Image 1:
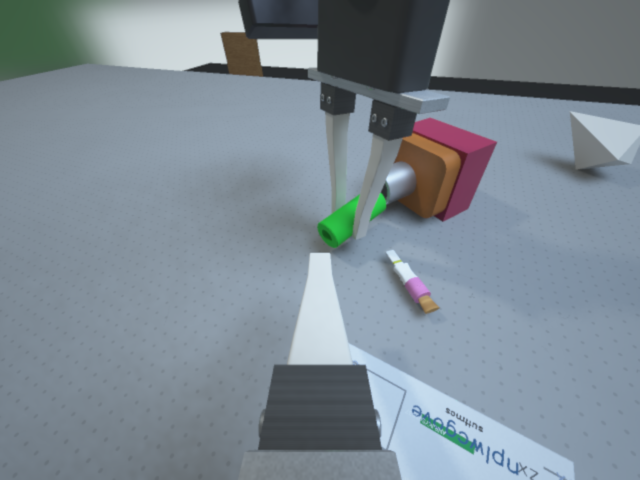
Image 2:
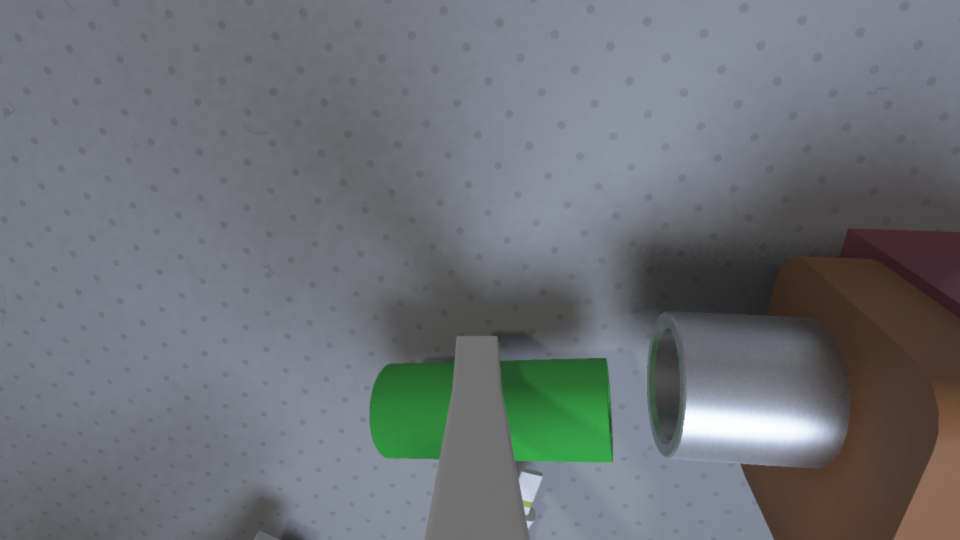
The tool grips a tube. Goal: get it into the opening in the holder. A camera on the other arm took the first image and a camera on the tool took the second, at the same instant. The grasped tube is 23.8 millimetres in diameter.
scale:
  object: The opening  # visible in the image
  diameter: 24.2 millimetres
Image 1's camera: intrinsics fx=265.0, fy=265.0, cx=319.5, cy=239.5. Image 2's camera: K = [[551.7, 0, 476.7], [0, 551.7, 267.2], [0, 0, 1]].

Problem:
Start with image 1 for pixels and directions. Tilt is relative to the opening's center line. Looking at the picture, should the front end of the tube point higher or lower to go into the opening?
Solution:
lower

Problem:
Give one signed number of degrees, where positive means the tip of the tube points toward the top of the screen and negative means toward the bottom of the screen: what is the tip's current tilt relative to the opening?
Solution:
11.5

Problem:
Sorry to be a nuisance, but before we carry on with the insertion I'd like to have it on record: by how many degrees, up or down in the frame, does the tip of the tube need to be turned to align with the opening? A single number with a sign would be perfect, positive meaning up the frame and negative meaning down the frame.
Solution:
-11.5°

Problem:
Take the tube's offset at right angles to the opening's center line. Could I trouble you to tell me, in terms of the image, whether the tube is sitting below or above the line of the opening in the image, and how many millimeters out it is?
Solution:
Below, 8.3 mm

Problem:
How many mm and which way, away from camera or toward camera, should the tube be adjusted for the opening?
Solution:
5.8 mm away from the camera.

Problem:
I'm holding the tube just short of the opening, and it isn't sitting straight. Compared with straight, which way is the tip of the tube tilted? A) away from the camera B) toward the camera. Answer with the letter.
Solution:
A

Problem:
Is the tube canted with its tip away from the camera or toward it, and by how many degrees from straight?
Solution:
Tip away from the camera, 2.9°
